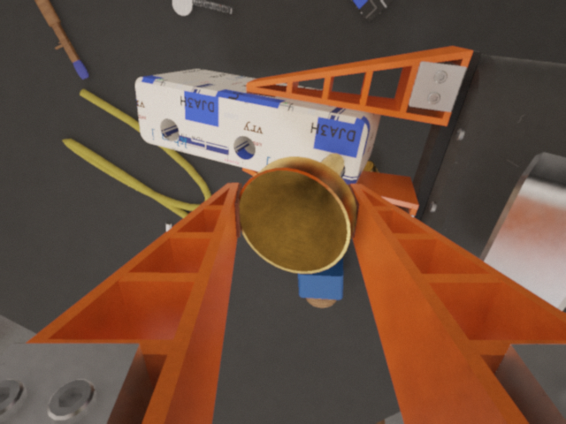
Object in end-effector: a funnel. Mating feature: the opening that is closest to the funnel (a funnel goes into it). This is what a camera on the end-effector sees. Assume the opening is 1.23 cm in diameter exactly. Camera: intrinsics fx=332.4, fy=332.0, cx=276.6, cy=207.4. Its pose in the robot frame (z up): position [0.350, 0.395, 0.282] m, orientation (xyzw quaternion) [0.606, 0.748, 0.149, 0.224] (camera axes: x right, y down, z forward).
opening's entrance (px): (332, 169)
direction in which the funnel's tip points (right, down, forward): [0.39, -0.45, 0.81]
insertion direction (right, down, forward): [0.38, -0.43, 0.82]
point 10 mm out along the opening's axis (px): (326, 176)
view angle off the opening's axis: 24°
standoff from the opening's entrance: 3 mm
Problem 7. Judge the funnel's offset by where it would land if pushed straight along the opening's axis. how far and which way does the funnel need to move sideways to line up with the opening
2 mm left
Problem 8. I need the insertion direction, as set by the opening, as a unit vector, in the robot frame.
[0.00, 0.24, -0.97]
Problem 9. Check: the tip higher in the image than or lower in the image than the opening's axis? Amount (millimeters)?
higher, 4 mm
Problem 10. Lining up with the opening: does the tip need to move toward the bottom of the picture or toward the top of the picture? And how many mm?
down, 4 mm
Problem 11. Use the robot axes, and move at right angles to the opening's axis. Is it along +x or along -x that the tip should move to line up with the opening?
+x
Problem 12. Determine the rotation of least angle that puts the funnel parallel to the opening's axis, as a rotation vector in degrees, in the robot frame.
[0, -1, 0]
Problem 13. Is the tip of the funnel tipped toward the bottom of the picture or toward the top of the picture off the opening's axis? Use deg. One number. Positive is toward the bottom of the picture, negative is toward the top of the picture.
-1
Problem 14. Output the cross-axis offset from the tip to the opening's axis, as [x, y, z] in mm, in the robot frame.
[4.5, -0.8, -0.2]
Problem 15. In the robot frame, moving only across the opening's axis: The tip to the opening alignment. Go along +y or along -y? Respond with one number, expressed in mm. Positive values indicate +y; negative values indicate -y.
-1
